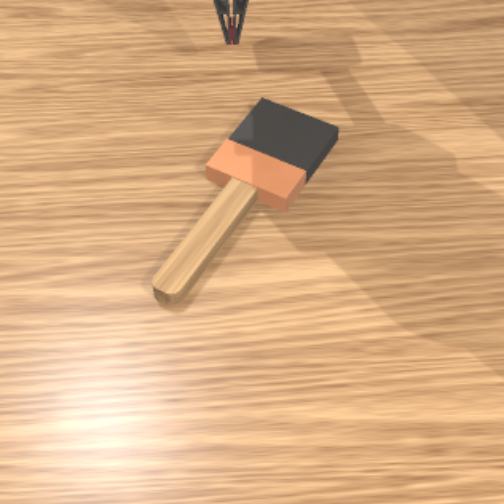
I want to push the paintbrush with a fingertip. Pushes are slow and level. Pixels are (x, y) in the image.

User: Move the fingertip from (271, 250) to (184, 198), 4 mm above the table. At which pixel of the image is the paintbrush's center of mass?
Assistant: (251, 181)

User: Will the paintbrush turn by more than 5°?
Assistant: Yes
